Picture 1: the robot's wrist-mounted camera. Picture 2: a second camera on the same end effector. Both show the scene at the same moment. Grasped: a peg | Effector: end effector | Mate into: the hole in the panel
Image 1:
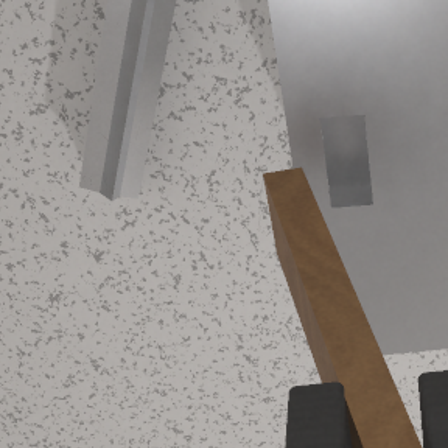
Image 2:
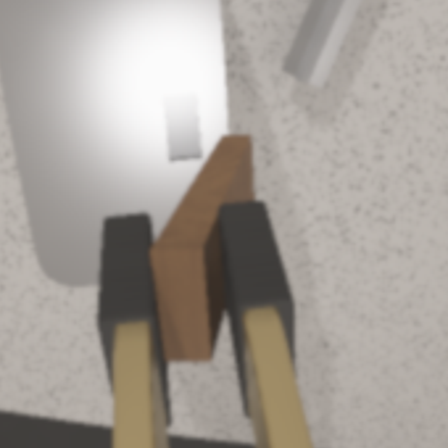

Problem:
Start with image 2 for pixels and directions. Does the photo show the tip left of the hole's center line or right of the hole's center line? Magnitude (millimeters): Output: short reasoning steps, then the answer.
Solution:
Tip at (238, 170), hole at (182, 127)
Gap along the axis ≈ 36.4 mm
Pushed straight in, it lands at (226, 122)
Its miss has a component of 43.9 px right
Scale that way ≈ 2.96 px/mm
Offset = 43.9 / 2.96 = 14.8 mm
=> right, 14.8 mm
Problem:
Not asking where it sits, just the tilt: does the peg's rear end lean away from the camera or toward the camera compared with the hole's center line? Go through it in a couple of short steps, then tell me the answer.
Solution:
Tip at (238, 170)
50 mm back along its center line: (217, 220)
If it were straight, that would be at (261, 262)
The difference has a component of 43.5 px toward the camera
At about 3.54 px/mm, that's 43.5 / 3.54 = 12.3 mm
Its rear end leans asin(12.3 / 50) = 14° that way, so its tip points away from the camera
=> toward
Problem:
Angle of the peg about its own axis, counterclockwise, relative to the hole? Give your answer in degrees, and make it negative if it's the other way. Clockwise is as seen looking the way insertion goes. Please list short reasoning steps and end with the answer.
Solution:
Across its tip, its midline runs from (223, 170) to (253, 169)
Matched to the hole, that would run from (223, 170) to (253, 169)
So it's rolled about 0°
=> 0
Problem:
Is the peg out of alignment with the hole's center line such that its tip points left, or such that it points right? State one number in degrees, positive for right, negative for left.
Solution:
10
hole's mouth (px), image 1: (347, 162)
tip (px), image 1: (288, 211)
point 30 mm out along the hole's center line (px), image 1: (350, 197)
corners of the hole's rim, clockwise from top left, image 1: (319, 117), (364, 114), (373, 204), (331, 208)
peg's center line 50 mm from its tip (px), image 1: (338, 341)
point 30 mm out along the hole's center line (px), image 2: (187, 166)
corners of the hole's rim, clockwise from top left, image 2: (161, 95), (197, 92), (203, 158), (168, 162)
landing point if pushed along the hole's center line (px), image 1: (293, 167)
